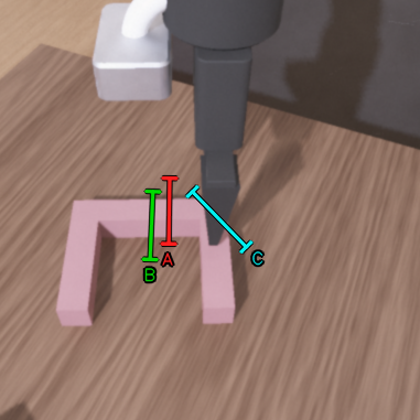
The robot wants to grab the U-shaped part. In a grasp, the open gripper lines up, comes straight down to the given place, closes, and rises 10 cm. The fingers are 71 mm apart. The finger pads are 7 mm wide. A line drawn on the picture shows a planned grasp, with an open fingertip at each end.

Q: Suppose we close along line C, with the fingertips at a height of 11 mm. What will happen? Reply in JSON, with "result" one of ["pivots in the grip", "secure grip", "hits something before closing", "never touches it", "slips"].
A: {"result": "slips"}
